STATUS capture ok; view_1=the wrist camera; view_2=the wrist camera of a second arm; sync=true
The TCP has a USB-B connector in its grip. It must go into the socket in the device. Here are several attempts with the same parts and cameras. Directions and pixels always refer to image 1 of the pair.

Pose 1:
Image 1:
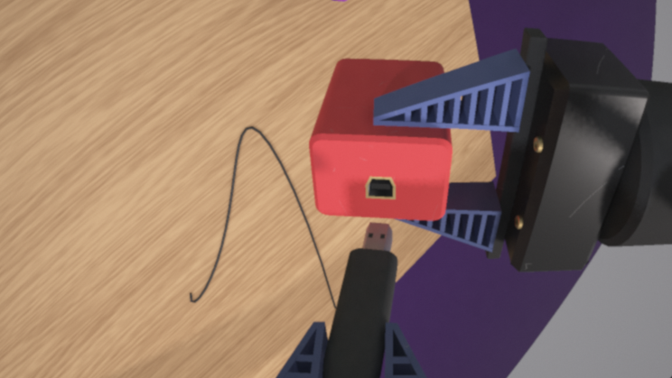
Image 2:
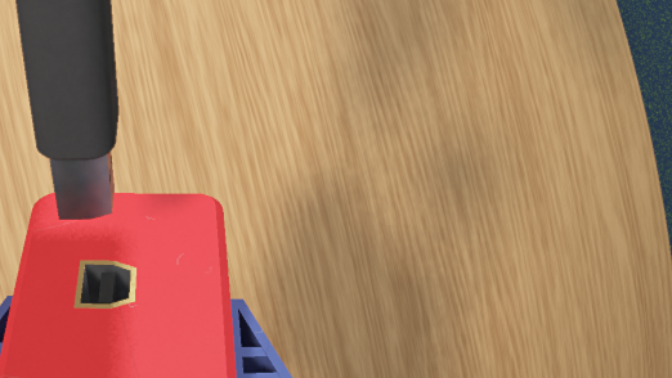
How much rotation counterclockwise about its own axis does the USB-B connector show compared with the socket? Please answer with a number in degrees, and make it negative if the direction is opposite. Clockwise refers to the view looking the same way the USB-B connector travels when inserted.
+1
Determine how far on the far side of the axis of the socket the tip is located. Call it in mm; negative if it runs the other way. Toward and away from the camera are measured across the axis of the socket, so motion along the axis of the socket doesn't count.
+1
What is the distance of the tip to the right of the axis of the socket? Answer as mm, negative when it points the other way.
+1
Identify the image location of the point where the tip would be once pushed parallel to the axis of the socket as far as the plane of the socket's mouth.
(383, 190)
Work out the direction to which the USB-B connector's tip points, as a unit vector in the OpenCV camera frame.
[0.14, -0.64, 0.75]
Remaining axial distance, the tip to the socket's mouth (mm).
19 mm

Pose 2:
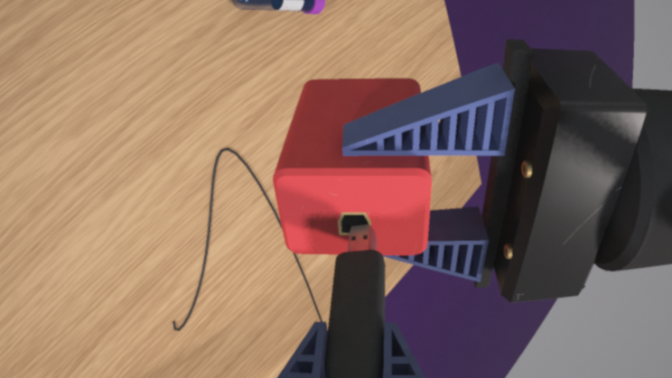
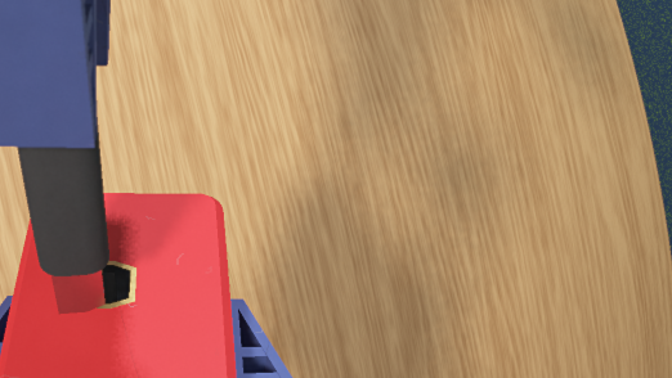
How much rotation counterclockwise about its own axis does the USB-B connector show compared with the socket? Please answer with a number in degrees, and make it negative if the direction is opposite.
+8
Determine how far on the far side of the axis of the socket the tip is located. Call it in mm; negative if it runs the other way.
+4
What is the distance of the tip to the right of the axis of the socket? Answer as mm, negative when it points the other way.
+3
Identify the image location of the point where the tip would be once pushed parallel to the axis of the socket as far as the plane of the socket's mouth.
(362, 232)
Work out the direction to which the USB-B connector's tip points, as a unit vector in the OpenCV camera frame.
[0.02, -0.62, 0.79]
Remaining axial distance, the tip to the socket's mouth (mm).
0 mm

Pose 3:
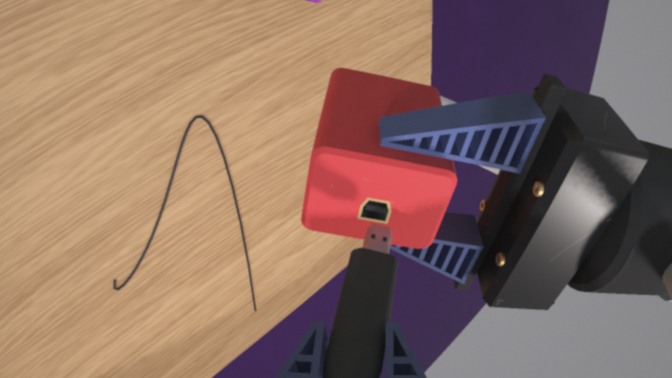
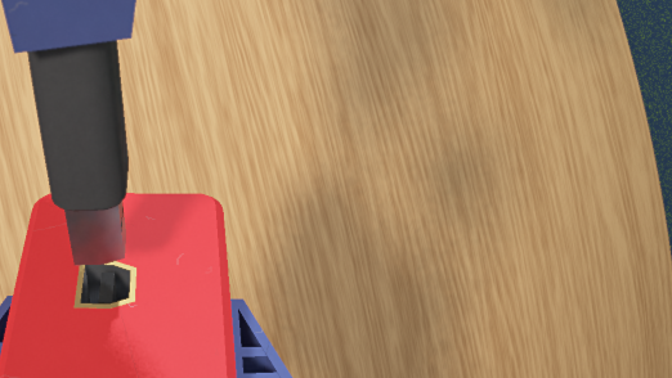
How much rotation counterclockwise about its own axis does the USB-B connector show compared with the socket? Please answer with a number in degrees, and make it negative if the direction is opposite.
+1
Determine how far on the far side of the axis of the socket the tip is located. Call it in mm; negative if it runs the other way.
0
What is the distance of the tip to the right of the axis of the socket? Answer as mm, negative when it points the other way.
+1
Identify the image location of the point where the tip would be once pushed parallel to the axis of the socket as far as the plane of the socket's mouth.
(379, 211)
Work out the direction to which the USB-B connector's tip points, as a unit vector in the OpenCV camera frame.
[0.14, -0.62, 0.77]
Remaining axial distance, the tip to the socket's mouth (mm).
10 mm

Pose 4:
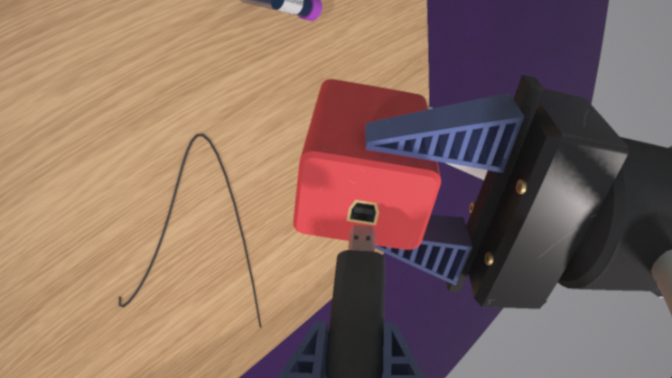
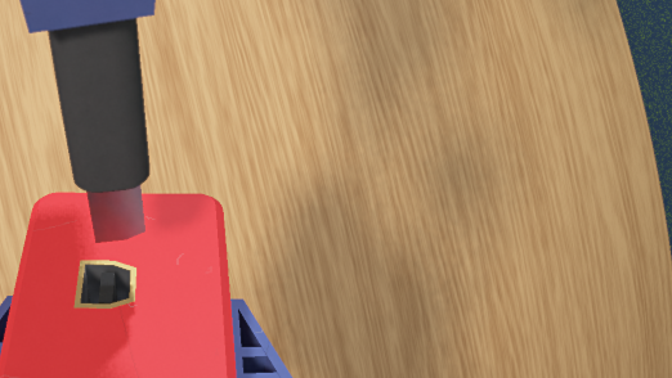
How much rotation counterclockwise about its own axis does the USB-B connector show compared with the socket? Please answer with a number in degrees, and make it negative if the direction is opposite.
+7
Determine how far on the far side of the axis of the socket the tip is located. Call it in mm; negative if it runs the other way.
-3
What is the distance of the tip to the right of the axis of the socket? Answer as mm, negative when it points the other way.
0
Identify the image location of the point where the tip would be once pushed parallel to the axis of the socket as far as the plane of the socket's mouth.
(364, 205)
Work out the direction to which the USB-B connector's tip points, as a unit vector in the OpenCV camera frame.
[0.02, -0.62, 0.79]
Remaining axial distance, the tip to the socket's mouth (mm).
14 mm
